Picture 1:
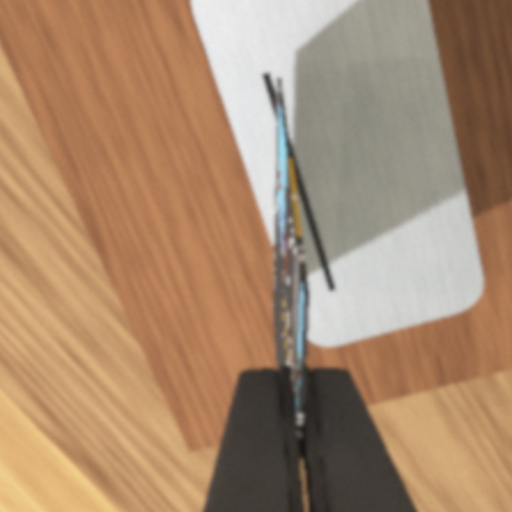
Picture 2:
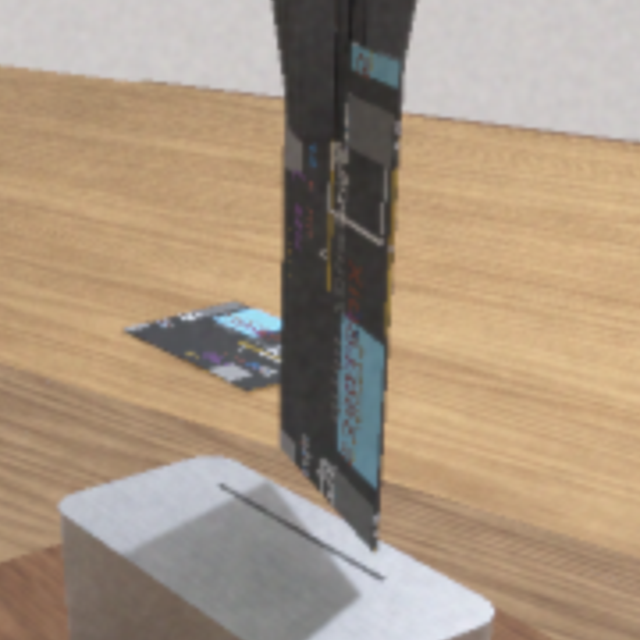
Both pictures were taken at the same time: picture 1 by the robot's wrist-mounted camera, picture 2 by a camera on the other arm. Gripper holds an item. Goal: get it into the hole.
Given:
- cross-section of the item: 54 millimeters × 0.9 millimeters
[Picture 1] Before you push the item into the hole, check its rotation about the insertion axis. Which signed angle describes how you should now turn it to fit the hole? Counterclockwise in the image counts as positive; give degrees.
+17.8°
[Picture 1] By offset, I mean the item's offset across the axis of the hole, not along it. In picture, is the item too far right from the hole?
No
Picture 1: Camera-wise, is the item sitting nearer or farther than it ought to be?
nearer
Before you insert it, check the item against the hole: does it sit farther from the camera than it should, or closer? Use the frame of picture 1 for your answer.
Closer
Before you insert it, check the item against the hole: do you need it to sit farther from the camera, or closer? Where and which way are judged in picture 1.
Farther
